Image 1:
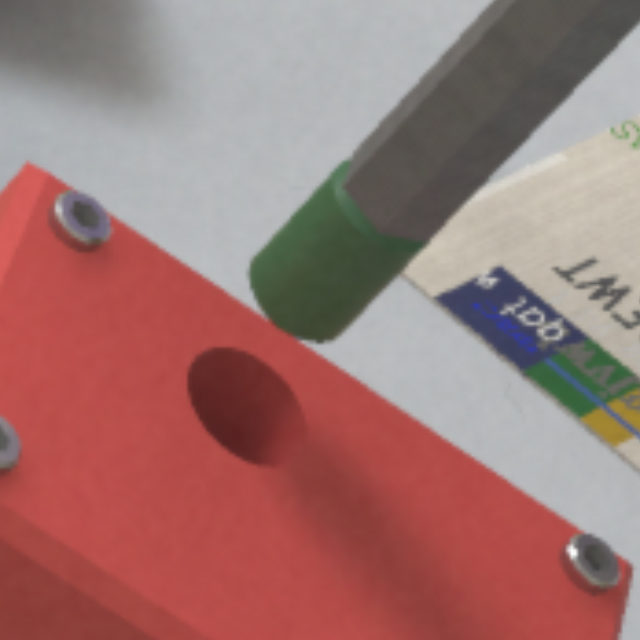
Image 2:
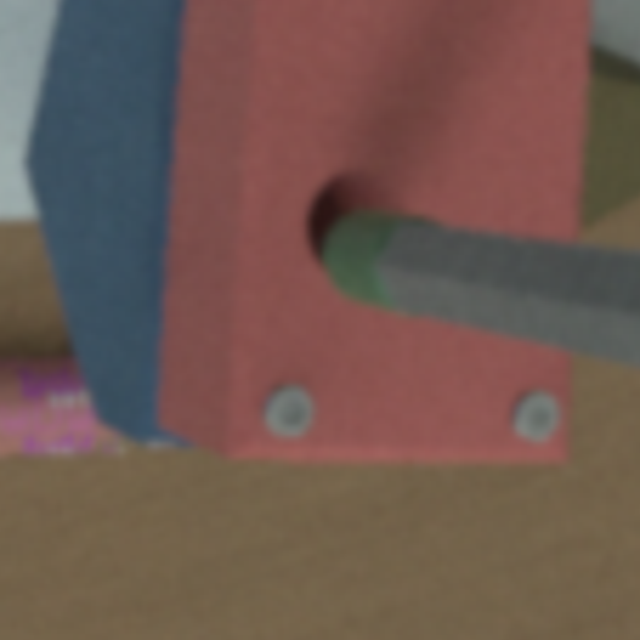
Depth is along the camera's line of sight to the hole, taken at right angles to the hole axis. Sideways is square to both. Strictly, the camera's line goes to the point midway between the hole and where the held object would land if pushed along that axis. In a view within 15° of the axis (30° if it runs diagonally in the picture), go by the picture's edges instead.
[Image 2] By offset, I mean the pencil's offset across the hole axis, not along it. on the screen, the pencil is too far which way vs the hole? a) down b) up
a

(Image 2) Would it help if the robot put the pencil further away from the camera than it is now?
Yes

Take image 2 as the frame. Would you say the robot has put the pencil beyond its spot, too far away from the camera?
No
